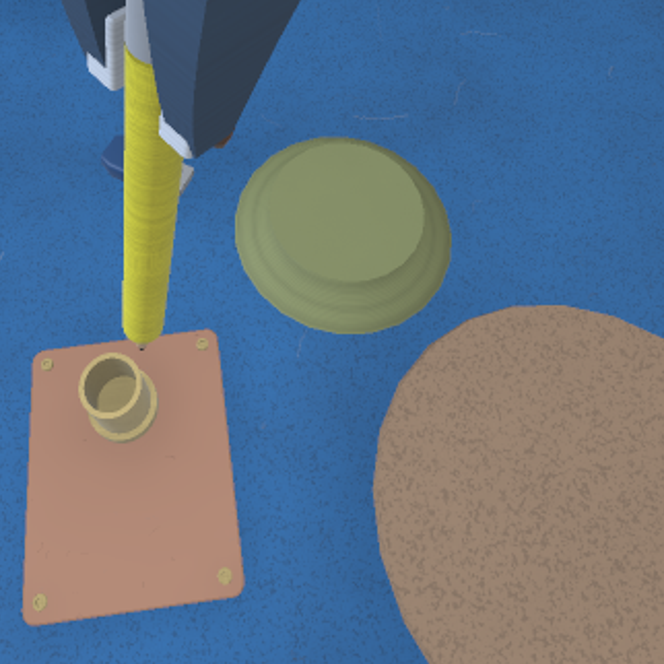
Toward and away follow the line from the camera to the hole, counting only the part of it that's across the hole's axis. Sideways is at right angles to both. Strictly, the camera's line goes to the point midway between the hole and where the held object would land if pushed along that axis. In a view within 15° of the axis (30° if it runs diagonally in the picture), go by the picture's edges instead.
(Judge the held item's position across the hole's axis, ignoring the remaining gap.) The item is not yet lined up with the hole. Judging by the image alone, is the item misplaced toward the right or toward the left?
Toward the right

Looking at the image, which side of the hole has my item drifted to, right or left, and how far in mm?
Right, 13 mm

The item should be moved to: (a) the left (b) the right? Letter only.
a

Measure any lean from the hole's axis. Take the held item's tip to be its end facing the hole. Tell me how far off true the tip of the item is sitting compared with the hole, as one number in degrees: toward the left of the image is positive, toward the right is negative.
10.1°

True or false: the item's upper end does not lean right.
false

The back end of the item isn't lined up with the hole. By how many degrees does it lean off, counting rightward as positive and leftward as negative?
+10.1°
